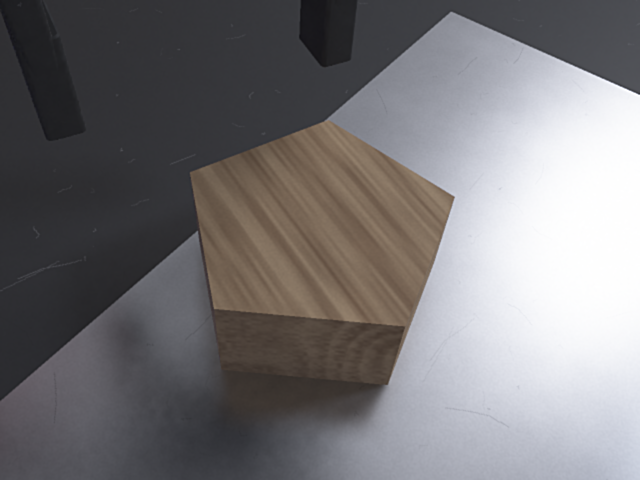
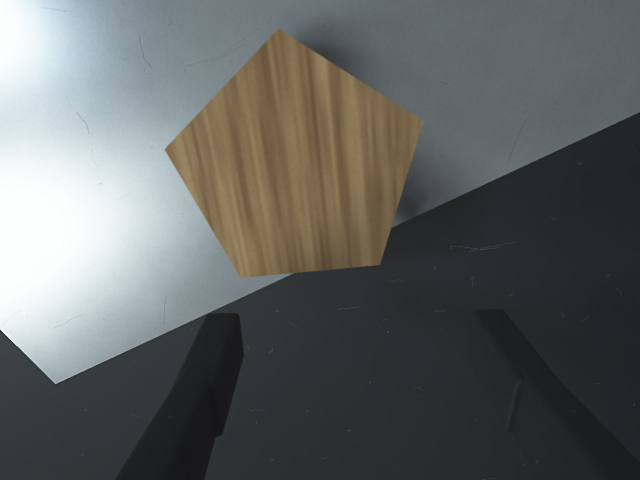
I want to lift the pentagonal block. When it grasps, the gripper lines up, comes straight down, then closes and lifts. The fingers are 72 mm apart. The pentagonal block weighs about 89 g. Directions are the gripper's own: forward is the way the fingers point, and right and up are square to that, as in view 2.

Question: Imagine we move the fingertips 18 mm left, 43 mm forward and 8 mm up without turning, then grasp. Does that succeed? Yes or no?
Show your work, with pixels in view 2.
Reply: Open fingertips: (216, 255) and (390, 252)
Their height above the table: 12 mm
Way in: clear.
The fingers overlap it by 22 mm from their tips.
Width at the pads: 52 mm
Once gripped, the pads press on it about 20° from head-on.
Weight: about 89 g
Center of mass: (299, 166), 34 mm horizontally from the middle of where it's gripped
The pads can hold that.
Answer: Yes
